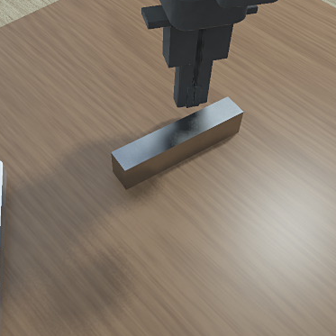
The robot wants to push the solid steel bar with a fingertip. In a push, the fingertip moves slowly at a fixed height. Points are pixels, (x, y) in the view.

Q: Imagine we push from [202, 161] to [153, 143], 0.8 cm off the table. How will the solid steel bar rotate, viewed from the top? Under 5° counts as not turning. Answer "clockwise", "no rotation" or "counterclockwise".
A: clockwise
